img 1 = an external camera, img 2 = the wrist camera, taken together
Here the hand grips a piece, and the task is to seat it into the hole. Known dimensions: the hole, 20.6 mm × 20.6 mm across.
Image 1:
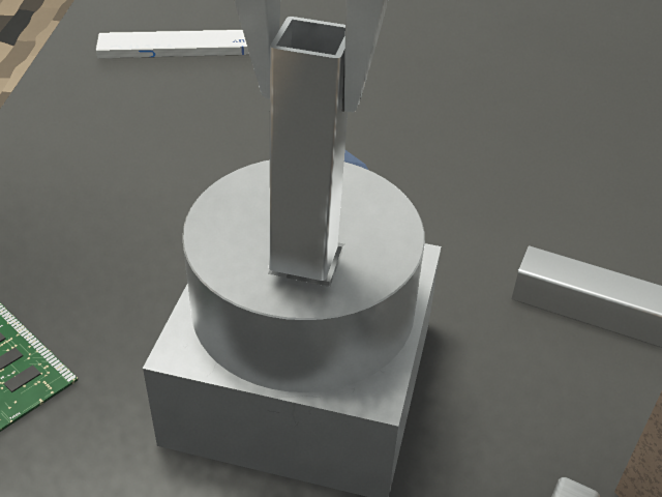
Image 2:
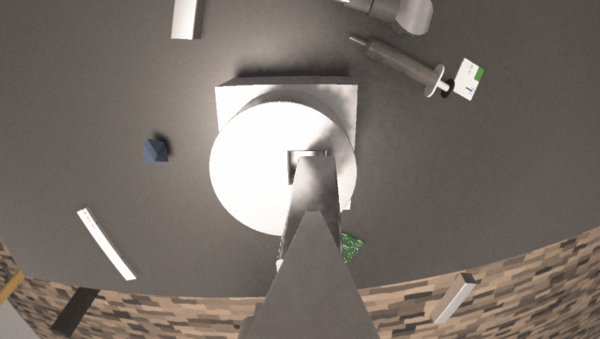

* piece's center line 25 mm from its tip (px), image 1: [306, 198]
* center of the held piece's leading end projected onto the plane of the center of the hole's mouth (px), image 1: [303, 269]

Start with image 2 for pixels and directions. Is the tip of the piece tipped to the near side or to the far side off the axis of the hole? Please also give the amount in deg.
far side, 1 deg
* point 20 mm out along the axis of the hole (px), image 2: [306, 184]
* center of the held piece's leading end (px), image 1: [303, 256]

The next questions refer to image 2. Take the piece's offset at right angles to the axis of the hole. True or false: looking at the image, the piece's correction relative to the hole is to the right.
False

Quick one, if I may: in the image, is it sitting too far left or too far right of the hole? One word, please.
right
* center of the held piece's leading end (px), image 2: [316, 172]

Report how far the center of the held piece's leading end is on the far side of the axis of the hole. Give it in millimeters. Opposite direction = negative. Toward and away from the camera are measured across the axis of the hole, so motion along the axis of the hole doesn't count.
-0.1
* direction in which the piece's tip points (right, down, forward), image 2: [0.07, -0.41, 0.91]
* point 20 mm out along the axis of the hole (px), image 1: [308, 215]
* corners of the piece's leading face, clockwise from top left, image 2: [298, 155], [335, 156], [334, 188], [299, 188]
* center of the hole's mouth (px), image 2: [306, 168]
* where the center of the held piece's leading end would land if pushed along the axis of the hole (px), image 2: [316, 168]

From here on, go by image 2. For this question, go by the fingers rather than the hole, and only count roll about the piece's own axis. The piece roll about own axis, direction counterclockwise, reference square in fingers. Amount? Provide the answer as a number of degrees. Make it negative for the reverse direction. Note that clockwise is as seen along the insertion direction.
0
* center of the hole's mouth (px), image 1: [307, 258]
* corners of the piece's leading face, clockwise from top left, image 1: [283, 233], [338, 243], [325, 281], [267, 269]
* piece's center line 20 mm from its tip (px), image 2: [315, 189]
